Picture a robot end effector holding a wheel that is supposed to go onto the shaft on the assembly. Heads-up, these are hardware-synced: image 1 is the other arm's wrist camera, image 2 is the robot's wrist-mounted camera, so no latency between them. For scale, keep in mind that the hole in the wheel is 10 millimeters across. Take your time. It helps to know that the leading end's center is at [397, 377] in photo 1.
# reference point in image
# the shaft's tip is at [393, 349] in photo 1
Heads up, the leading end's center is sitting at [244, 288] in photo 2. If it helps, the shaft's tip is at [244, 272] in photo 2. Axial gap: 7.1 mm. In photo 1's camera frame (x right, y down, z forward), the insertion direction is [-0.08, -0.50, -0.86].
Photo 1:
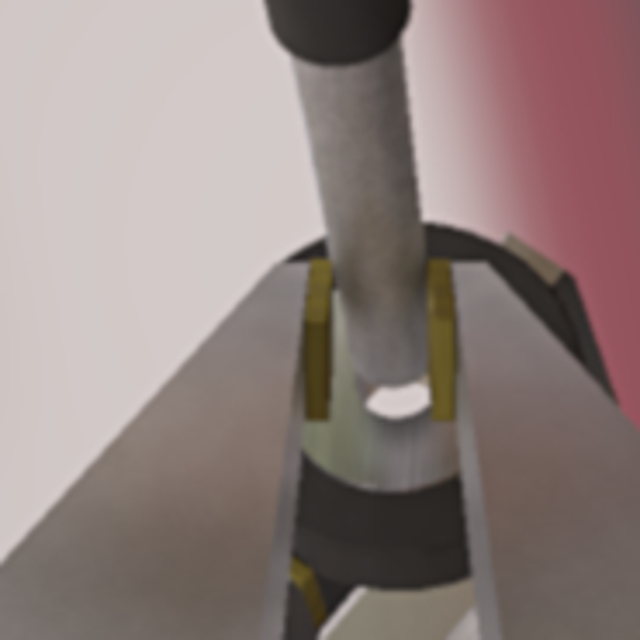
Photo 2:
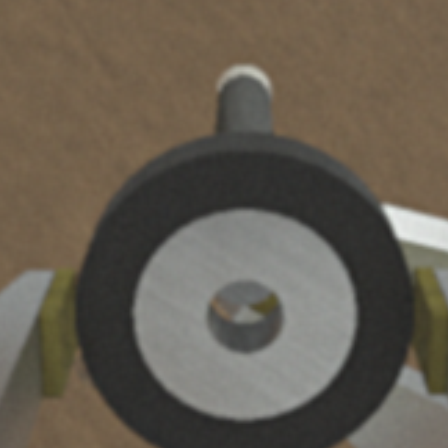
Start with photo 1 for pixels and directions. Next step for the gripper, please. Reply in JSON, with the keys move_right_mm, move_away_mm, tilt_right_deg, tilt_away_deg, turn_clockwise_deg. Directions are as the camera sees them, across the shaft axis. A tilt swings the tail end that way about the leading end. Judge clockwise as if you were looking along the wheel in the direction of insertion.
{"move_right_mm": 0.1, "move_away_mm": -0.1, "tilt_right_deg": 0, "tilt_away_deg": 0, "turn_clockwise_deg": 0}
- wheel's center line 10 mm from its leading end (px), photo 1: [402, 413]
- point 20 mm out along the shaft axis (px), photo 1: [405, 423]
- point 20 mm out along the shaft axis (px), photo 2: [244, 321]
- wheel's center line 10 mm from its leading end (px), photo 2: [245, 312]
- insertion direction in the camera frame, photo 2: [-0.02, -0.33, 0.94]
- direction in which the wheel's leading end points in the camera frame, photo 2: [-0.03, -0.33, 0.94]
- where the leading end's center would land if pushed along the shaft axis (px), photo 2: [244, 271]
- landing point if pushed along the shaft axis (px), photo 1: [392, 349]
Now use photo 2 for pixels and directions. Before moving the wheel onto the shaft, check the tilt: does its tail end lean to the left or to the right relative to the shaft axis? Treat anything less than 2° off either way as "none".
none
